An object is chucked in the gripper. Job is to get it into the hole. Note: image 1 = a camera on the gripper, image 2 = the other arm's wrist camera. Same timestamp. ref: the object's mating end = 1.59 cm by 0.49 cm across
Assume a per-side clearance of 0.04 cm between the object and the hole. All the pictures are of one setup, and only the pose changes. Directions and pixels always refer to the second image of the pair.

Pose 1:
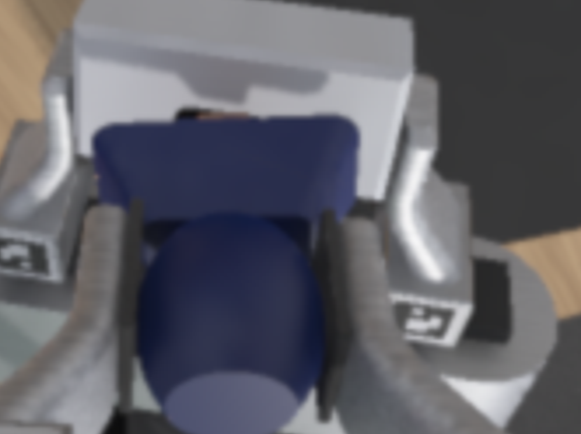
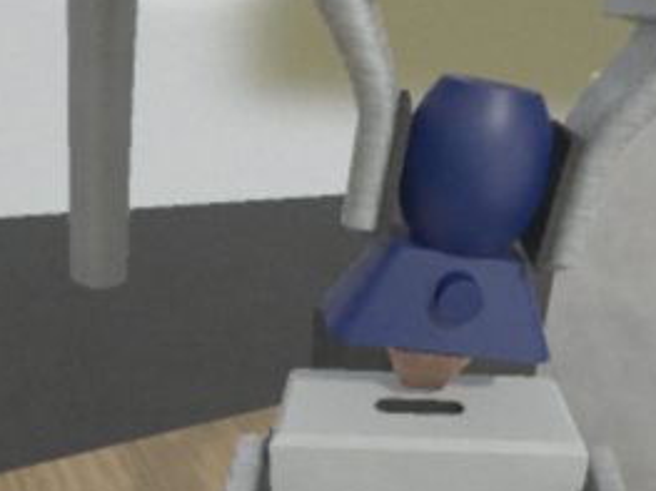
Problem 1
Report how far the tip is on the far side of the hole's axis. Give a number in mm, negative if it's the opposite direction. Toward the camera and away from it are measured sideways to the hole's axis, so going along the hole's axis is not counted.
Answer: 3
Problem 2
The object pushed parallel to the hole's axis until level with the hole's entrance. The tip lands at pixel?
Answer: (420, 397)

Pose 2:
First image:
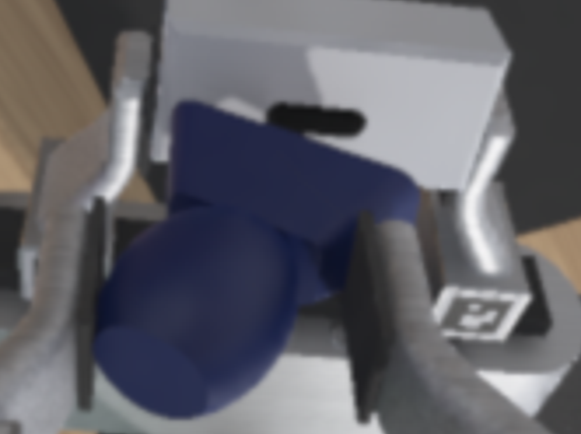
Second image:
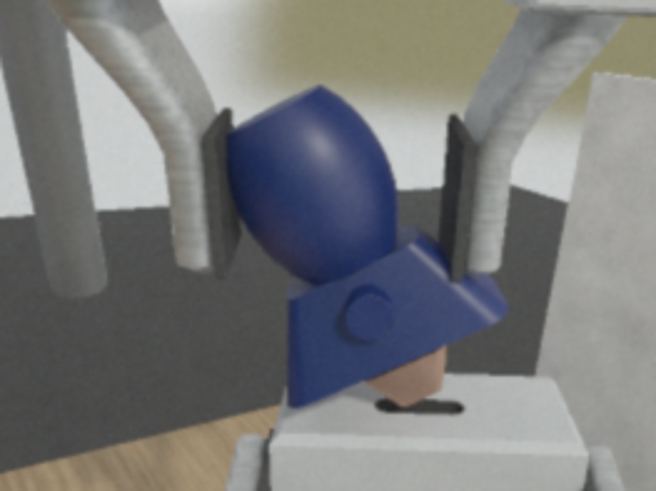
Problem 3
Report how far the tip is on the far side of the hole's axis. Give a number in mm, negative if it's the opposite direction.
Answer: -3
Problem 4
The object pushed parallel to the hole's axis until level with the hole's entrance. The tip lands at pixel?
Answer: (420, 413)

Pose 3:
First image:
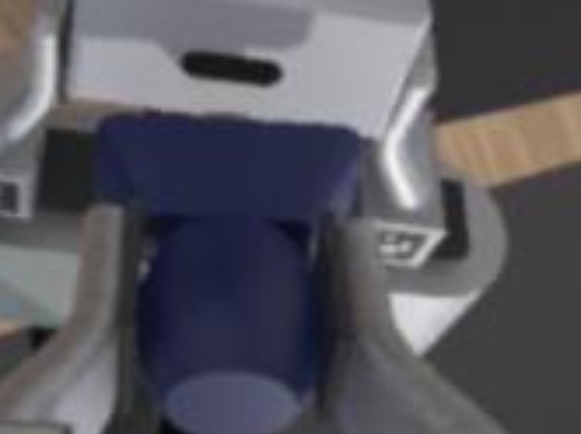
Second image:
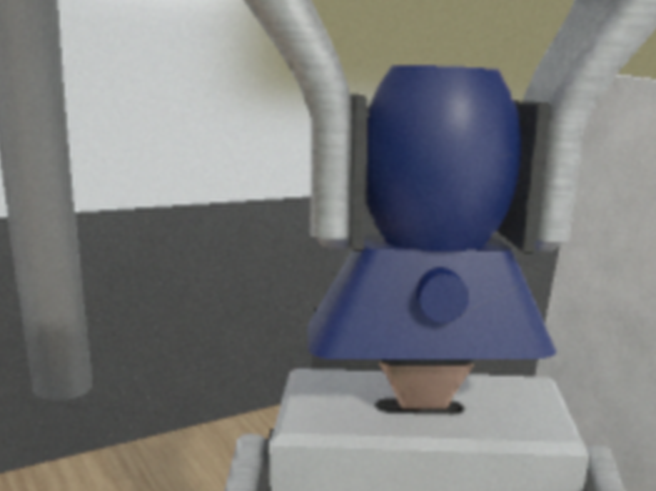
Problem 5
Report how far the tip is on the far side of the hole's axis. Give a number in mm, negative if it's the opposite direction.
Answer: -7
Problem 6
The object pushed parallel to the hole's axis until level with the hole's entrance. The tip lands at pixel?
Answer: (422, 426)
